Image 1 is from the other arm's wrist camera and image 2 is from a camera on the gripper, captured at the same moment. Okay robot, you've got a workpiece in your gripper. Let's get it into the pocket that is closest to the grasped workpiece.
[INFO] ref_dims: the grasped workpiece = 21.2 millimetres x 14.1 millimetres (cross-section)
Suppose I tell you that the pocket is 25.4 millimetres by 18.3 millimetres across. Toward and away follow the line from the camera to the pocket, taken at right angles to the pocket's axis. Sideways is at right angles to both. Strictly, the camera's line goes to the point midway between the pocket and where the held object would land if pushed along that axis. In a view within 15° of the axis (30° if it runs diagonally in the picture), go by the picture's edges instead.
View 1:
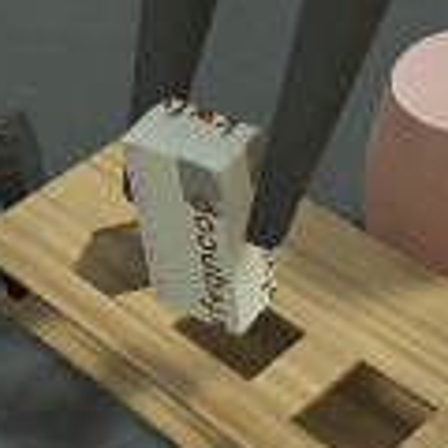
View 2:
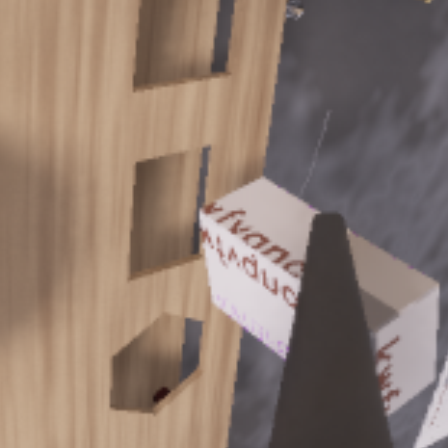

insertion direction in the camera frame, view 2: [-0.68, -0.32, 0.66]
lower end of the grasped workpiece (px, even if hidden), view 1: (216, 297)
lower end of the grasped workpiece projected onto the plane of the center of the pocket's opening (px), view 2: (191, 206)
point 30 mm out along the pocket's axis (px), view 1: (219, 226)
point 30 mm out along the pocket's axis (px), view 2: (276, 293)
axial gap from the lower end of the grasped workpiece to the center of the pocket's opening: 14 mm
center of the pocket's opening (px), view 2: (172, 213)
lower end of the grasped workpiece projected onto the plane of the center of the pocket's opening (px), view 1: (225, 341)

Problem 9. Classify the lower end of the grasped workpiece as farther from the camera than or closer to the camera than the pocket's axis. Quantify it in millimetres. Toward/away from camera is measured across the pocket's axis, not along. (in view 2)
3 mm farther

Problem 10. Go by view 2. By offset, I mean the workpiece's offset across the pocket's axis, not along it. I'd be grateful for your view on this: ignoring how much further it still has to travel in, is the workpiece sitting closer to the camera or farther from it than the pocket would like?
farther
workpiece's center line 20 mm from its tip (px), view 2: (310, 292)

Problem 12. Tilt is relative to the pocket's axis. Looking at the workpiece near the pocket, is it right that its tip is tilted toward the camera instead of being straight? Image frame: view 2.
No

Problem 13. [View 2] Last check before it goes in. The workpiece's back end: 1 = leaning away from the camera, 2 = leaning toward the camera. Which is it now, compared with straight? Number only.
2

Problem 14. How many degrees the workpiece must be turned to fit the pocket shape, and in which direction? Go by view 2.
13° clockwise

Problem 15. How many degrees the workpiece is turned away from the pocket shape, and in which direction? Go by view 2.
13° counterclockwise
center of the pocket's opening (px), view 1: (238, 329)

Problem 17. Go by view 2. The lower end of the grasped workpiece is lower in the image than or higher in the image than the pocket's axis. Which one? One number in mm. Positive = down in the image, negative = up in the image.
-3

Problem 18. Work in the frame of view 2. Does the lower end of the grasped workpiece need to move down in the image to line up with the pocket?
yes
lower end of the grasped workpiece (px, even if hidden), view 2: (235, 239)
